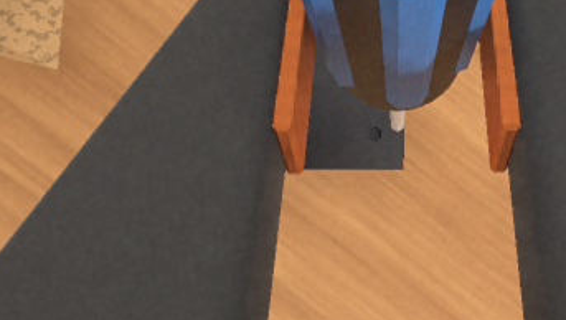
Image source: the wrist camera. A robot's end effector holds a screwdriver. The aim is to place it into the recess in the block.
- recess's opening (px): [375, 134]
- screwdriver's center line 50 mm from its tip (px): [397, 74]
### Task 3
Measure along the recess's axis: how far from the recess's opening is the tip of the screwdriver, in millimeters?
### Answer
Hard to tell when looking along the axis: roughly 28 to 49 mm. A look from the side would help.
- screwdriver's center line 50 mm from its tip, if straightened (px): [452, 120]
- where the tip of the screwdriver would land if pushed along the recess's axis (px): [374, 126]
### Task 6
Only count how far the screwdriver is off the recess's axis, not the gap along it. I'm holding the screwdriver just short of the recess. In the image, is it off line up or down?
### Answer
up
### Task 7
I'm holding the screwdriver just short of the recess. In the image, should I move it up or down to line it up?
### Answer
down
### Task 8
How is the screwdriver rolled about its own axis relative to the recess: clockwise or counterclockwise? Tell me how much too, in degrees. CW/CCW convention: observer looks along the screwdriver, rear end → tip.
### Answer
Unclear from this view: probably between 18° clockwise and 16° counterclockwise. I'd look again from closer, or from another side.
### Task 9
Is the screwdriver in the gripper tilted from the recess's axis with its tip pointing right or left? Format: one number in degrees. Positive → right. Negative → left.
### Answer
11
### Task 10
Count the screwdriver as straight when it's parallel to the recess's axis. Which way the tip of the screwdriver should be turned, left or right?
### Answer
It should be turned to the left.
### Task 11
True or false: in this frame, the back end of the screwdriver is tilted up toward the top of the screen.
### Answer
True
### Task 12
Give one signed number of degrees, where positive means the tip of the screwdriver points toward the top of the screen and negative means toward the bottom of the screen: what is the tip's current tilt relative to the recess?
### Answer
-9
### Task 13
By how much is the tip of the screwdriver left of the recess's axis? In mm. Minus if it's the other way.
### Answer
0.1
